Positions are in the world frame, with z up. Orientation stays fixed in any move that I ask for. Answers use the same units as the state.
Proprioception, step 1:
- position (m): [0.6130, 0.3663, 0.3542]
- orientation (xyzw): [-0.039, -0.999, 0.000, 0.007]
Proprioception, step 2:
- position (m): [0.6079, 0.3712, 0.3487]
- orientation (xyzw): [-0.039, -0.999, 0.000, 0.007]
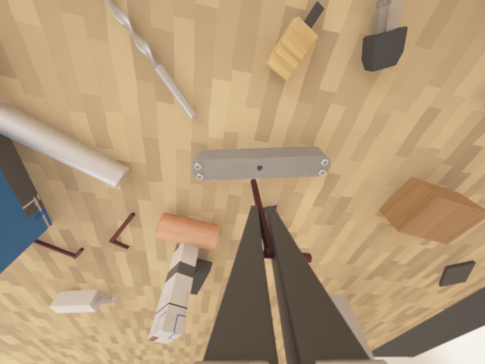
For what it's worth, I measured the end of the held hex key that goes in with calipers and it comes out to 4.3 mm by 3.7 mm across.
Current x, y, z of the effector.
[0.6079, 0.3712, 0.3487]
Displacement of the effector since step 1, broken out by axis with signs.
[-0.0051, 0.0049, -0.0055]
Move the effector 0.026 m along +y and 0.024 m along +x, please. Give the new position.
[0.6319, 0.3972, 0.3487]
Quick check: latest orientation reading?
[-0.039, -0.999, 0.000, 0.007]
